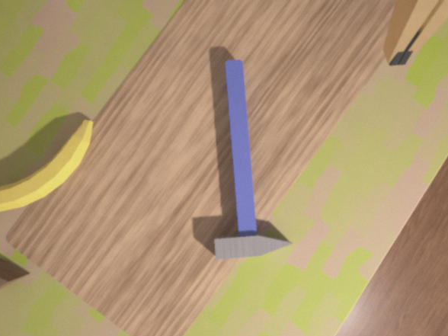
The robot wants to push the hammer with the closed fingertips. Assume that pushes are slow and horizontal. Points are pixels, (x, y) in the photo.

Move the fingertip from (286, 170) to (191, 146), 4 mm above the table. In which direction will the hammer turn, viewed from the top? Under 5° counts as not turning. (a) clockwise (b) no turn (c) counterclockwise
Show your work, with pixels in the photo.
In the photo, it goes mostly left.
The center of mass is at (245, 232).
The push's line passes above the center of mass.
Pushing left, above the center of mass, turns it counterclockwise.
Answer: c
